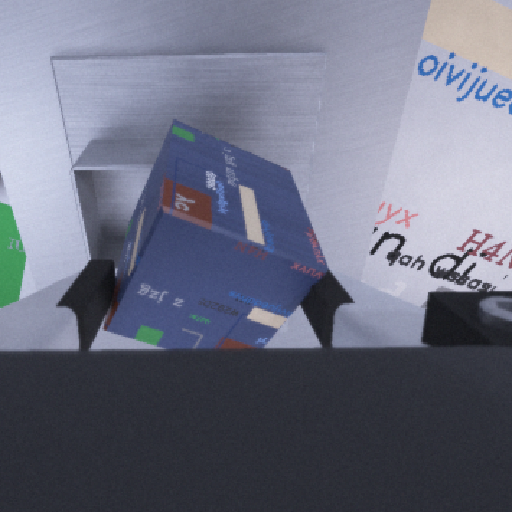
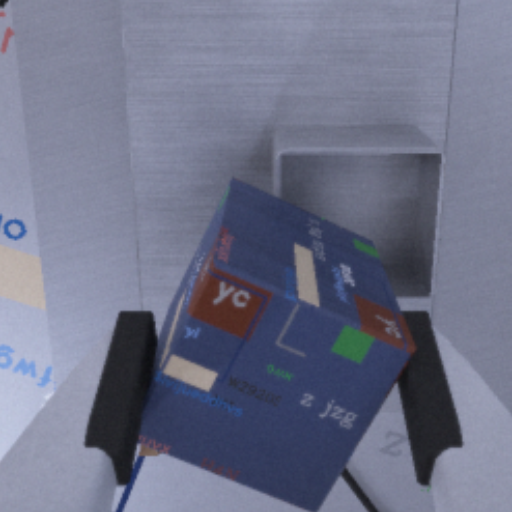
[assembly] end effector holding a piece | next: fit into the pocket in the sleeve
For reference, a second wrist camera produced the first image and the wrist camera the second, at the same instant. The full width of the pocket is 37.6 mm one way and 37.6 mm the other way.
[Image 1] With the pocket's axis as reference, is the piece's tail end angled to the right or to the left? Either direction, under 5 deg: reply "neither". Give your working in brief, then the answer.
Leading end at [206, 195]
30 mm back along its center line: [207, 255]
If it were straight, that would be at [204, 252]
The difference has a component of 4.1 px to the right
At about 4.01 px/mm, that's 4.1 / 4.01 = 1.0 mm
Its tail end leans asin(1.0 / 30) = 2° that way, so its leading end points to the left
Final answer: neither
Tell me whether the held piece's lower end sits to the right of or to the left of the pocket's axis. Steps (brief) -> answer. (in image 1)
Leading end at [206, 195], pocket at [140, 222]
Gap along the axis ≈ 1.6 mm
Pushed straight in, it lands at [206, 193]
Its miss has a component of 60.0 px to the right
Scale that way ≈ 3.15 px/mm
Offset = 60.0 / 3.15 = 19.0 mm
Final answer: right
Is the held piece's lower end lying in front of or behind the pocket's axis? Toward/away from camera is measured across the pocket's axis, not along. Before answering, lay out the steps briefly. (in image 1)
Image 1: leading end at [206, 195], pocket at [140, 222]
Image 2: leading end at [269, 272], pocket at [358, 228]
Let g be the gap along the axis, d the offset away from image 1's camera, and s the offset to the right in image 1
s ≈ 19.1 mm
In image 1 it looks -13.4 mm out along the axis: 0.54 g + 0.84 d - 0.11 s = -13.4
In image 2 it looks 2.1 mm out along the axis: 0.43 g - 0.75 d - 0.5 s = 2.1
Solving: g = 1.7 mm, d = -14.6 mm
Final answer: in front
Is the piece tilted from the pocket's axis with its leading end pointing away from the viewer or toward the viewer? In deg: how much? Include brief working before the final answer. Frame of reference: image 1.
If it were straight, the piece would be seen about 28° from end-on
It's seen about 30° from end-on
Its tail end leans 30 - 28 = 2° away from the viewer, so its leading end points toward the viewer
Final answer: 2 deg toward
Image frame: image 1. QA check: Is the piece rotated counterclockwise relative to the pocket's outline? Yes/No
No
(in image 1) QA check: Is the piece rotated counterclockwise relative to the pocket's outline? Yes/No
No
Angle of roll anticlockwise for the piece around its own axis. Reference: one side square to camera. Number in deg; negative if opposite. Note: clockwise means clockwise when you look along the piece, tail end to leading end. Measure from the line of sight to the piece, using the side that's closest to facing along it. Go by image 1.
-27
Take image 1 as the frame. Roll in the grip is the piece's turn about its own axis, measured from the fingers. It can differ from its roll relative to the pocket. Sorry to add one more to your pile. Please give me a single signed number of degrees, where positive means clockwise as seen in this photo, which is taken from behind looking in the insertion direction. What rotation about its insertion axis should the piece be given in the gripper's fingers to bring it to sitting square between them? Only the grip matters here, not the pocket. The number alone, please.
-26
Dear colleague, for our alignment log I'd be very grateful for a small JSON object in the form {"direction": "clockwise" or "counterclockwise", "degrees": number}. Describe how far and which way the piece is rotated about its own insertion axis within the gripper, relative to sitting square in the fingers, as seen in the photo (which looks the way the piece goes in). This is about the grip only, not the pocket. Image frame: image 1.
{"direction": "clockwise", "degrees": 26}
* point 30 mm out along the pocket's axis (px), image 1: [124, 280]
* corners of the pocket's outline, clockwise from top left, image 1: [73, 169], [196, 168], [199, 268], [92, 268]
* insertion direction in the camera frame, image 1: [0.03, -0.55, 0.83]
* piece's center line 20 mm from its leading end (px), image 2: [268, 314]
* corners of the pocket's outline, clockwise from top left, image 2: [280, 154], [441, 153], [430, 297], [280, 299]
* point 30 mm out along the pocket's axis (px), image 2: [383, 291]
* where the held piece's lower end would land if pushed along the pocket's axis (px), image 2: [269, 269]
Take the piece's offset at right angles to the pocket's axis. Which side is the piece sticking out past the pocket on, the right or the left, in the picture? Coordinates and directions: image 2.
left
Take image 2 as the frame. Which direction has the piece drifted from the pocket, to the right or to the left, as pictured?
It has drifted to the left.
